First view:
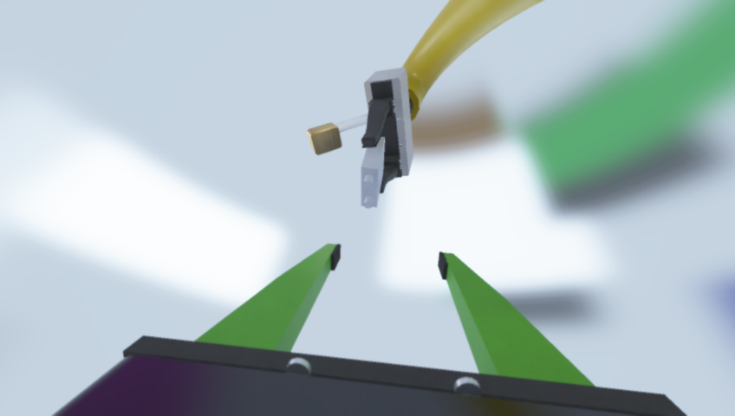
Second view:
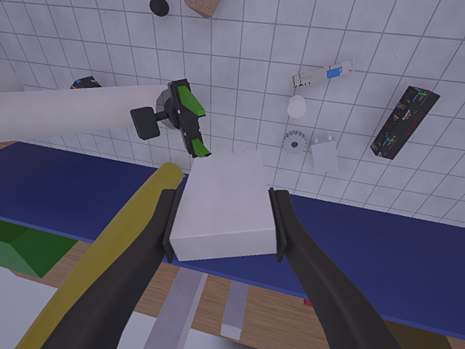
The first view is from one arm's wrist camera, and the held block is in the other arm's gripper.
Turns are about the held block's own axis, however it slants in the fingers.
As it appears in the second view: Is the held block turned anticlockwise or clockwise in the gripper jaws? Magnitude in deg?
anticlockwise, 11°
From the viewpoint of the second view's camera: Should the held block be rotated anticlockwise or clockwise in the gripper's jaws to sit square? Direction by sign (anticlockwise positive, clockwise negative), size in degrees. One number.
-11
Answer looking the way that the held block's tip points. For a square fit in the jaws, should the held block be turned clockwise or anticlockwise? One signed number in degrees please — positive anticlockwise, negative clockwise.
-11
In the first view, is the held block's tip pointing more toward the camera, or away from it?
toward
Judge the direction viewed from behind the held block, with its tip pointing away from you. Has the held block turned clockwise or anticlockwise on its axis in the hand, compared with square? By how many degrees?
anticlockwise, 11°
